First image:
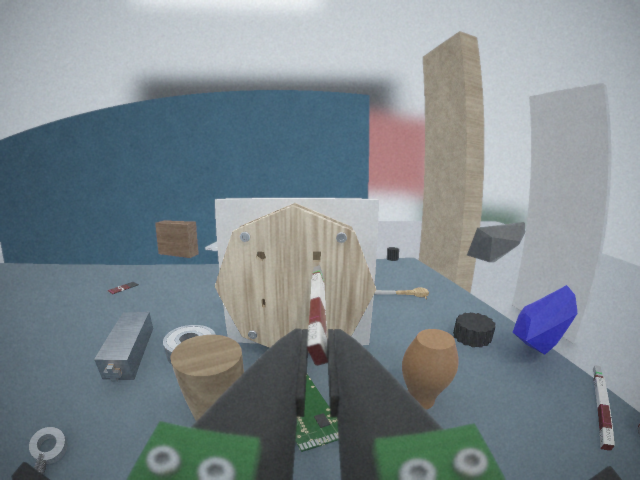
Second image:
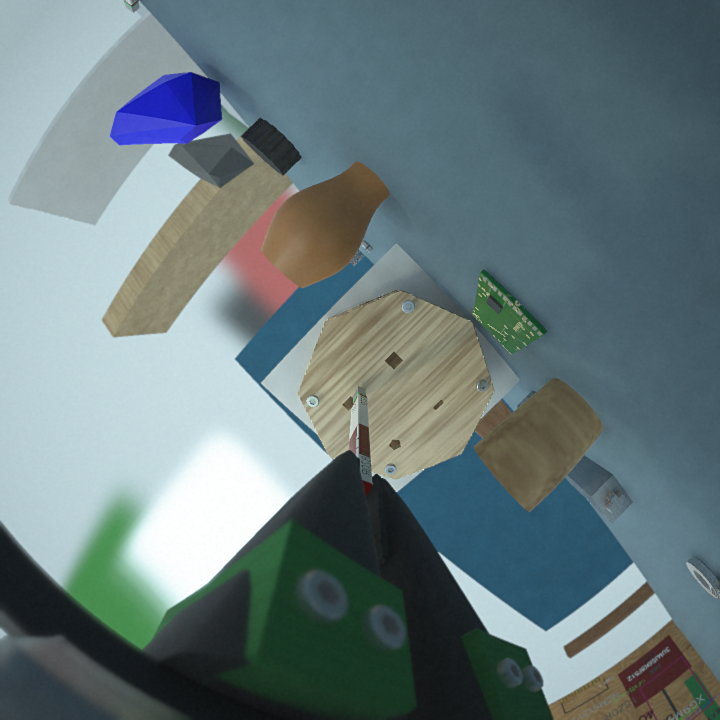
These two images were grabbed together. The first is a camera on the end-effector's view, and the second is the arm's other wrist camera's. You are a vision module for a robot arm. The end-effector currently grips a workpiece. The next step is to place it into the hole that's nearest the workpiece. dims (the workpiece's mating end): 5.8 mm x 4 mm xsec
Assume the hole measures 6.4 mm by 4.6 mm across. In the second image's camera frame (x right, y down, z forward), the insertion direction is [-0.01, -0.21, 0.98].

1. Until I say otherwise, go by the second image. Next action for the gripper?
Turn the workpiece 20 deg clockwise, as seen from its tail end. Shift the workpiece 4.6 mm to the left and 6.4 mm away from the viewer. Then guide it straight in.
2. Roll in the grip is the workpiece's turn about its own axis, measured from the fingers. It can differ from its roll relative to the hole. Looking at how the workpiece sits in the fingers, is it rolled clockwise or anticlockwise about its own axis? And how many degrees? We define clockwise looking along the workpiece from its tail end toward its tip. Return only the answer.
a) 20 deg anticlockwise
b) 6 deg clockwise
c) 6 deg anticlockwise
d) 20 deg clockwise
a
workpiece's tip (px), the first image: (318, 270)
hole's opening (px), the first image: (316, 256)
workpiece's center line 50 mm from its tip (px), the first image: (318, 307)
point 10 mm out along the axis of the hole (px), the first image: (316, 261)
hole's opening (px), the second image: (349, 403)
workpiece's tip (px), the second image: (359, 392)
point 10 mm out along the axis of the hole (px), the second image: (349, 410)
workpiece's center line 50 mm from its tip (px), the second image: (359, 436)
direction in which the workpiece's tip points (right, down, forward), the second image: [0.00, -0.21, 0.98]
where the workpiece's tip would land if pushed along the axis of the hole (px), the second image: (359, 391)
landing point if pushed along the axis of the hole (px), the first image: (318, 269)
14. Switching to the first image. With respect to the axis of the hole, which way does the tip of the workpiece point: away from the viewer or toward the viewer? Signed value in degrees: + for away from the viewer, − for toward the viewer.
0
